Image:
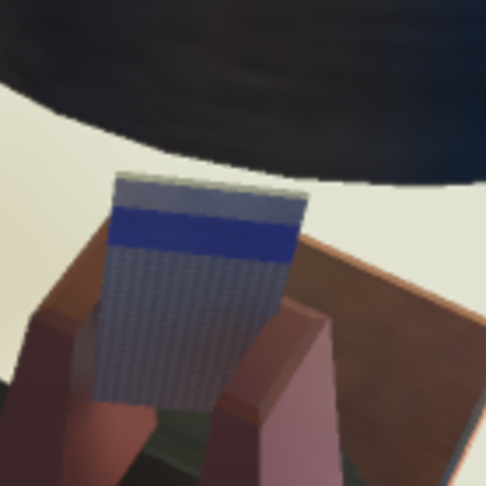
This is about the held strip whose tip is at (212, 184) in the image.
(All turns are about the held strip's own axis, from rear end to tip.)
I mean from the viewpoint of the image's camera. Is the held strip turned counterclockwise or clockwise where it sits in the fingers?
counterclockwise

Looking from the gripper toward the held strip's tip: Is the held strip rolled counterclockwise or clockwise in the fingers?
clockwise
